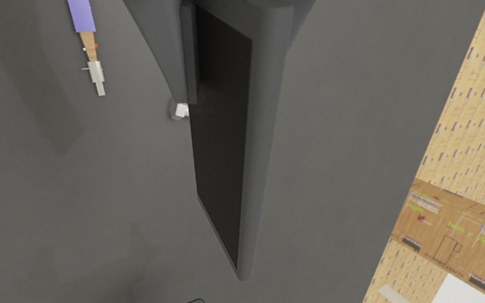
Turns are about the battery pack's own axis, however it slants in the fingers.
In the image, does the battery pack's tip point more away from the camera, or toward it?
away

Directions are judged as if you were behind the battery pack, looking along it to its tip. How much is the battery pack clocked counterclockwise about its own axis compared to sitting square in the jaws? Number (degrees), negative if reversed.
23.5

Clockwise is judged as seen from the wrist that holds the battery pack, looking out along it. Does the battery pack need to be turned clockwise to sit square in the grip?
yes
